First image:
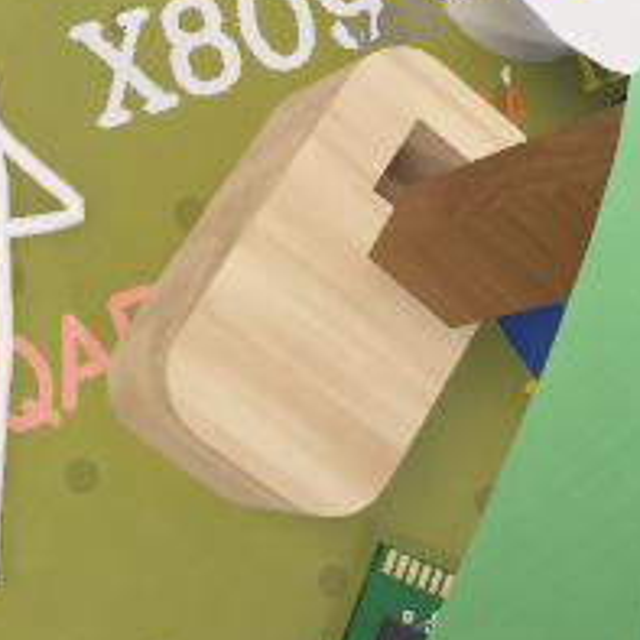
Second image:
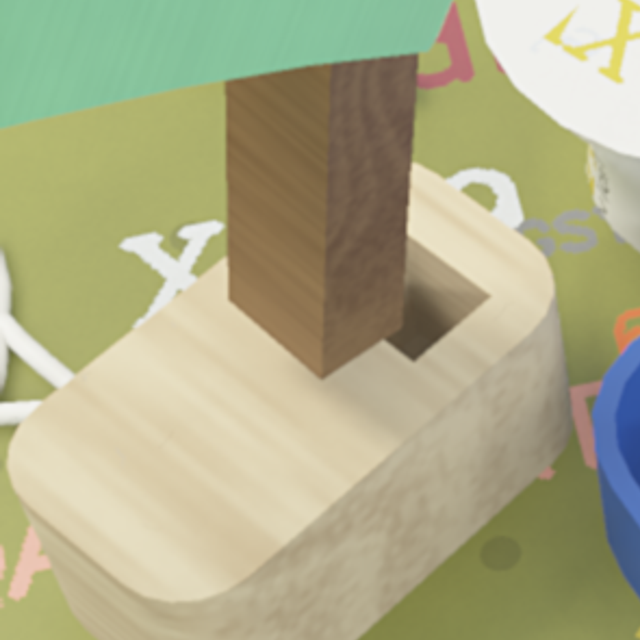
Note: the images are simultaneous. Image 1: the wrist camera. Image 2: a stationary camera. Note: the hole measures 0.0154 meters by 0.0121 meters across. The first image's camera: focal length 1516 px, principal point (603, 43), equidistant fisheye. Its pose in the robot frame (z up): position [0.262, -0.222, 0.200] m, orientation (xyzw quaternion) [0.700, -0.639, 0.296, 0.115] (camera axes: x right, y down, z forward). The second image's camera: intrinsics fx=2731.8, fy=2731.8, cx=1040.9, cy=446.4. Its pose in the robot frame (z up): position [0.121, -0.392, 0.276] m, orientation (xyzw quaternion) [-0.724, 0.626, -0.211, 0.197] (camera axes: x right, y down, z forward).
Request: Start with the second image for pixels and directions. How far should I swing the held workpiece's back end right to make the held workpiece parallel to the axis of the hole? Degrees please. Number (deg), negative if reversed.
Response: -10.4
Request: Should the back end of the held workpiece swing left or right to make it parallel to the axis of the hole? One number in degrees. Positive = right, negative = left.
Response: -10.4
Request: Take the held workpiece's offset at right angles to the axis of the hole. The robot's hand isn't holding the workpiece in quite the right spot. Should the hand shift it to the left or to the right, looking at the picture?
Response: It should shift it to the right.
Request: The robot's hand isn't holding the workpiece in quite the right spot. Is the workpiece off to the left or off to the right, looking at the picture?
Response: It's off to the left.
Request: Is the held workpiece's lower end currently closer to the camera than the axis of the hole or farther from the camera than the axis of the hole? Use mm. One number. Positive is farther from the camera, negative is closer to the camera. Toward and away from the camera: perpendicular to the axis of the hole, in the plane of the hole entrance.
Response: -6.8
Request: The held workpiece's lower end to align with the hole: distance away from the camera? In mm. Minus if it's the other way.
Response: 6.8
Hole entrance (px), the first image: (439, 189)
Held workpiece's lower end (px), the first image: (428, 257)
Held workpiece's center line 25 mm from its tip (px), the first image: (562, 215)
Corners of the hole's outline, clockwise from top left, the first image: (418, 117), (504, 188), (460, 261), (372, 189)
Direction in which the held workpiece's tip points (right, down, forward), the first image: [-0.68, 0.29, 0.68]
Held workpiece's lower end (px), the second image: (315, 314)
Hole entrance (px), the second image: (404, 292)
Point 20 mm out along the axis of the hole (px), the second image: (378, 179)
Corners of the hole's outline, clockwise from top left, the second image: (315, 288), (394, 224), (492, 295), (413, 362)
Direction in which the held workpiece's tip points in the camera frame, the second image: [-0.22, 0.61, 0.76]
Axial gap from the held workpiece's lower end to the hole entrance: 8.5 mm
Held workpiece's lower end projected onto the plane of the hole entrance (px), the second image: (327, 360)
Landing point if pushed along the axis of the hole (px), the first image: (397, 264)
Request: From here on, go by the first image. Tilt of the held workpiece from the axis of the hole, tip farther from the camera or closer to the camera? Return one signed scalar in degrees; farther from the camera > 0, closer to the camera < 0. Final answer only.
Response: -10.1
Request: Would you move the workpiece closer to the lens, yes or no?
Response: No
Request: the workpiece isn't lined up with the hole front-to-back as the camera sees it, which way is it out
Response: forward, toward the camera
